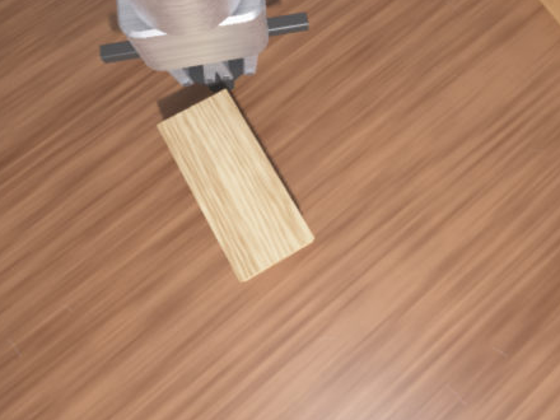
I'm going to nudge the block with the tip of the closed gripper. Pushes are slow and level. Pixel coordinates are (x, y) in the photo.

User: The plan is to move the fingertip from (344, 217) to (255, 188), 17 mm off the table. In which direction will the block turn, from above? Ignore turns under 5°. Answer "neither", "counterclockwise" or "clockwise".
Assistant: clockwise
